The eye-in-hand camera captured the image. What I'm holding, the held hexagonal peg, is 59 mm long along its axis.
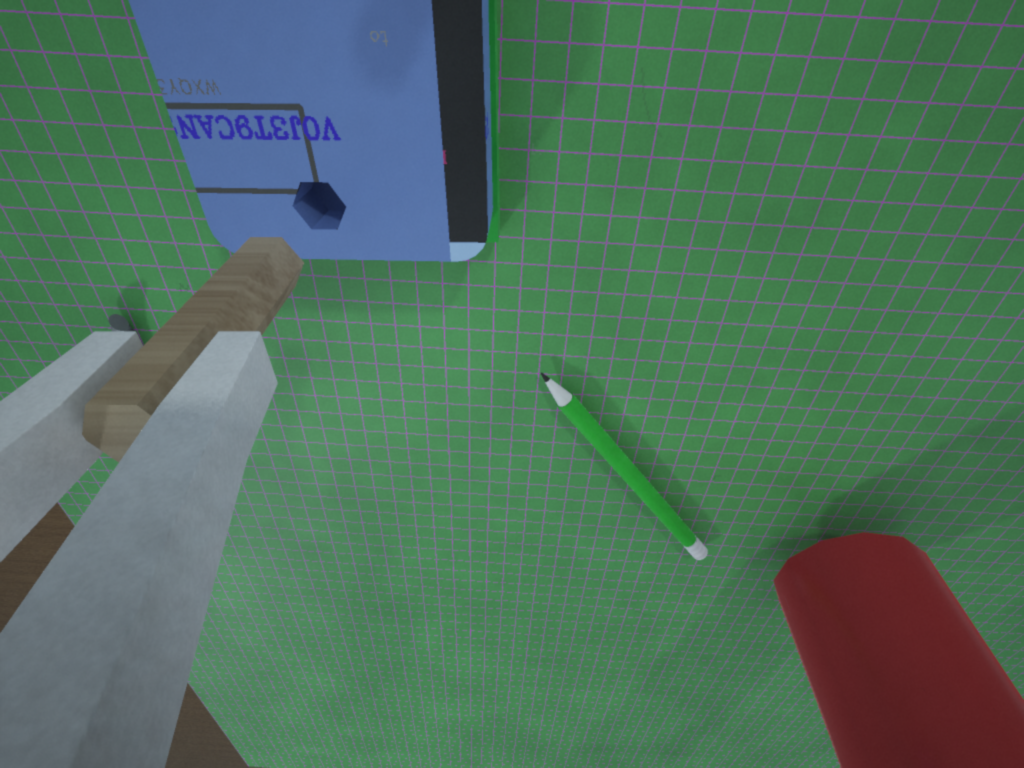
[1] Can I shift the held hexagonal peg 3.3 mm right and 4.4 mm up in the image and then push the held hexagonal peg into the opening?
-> No. Tilt the held hexagonal peg's back end 2° left, pivoting on its tip. Then make that move, and push it straight in.
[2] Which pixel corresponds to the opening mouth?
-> [319, 206]
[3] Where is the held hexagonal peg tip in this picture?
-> [273, 262]
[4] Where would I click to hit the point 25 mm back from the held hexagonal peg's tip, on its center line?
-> [228, 317]
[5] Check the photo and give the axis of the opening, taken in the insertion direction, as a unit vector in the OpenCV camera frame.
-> [0.04, -0.61, 0.79]
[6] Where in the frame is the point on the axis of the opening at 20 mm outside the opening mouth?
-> [291, 235]
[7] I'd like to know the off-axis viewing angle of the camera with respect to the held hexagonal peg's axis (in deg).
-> 34
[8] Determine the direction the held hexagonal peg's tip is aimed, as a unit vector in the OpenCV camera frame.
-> [0.00, -0.61, 0.79]
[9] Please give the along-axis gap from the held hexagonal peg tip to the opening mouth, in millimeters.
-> 25.5
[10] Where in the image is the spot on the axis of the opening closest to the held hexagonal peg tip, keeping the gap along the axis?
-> [282, 244]
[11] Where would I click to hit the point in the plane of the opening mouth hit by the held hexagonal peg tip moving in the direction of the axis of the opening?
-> [311, 222]
